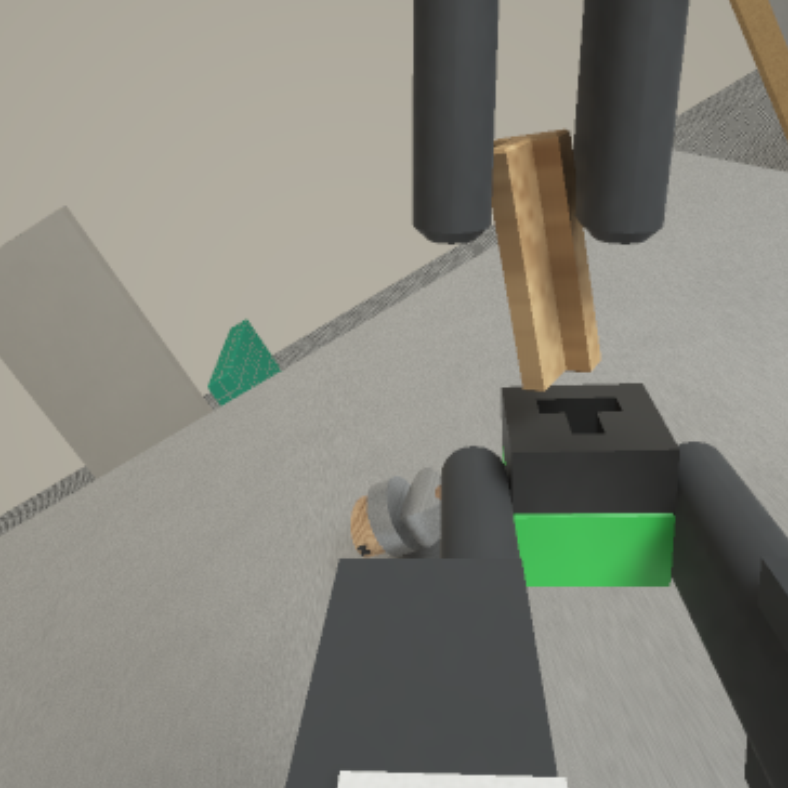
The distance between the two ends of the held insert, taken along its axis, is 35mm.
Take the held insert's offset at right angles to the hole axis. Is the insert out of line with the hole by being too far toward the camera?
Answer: Yes
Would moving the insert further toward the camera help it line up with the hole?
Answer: No
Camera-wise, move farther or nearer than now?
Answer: Farther
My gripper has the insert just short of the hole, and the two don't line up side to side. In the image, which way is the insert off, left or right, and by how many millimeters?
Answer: Left, 4.7 mm
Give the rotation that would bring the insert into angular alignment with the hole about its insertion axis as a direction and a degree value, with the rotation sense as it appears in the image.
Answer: anticlockwise 32 deg
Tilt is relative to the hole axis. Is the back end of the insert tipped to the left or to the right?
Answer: left
